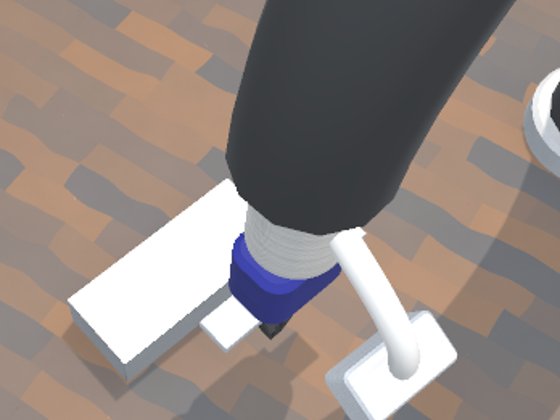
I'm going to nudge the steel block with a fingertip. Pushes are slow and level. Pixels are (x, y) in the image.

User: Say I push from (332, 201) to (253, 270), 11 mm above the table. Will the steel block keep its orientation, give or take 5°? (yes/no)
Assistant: no
